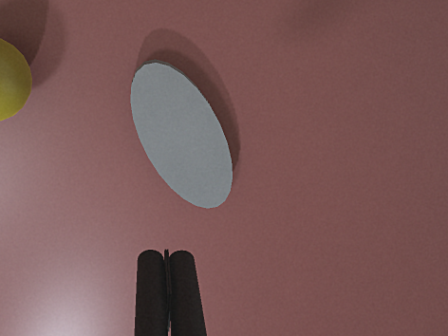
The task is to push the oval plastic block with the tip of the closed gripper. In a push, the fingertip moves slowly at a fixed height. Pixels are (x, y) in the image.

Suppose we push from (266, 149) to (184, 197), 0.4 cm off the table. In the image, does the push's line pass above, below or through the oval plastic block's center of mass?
Below it

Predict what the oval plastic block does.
It slides, and turns clockwise by about 40° (seen from above).
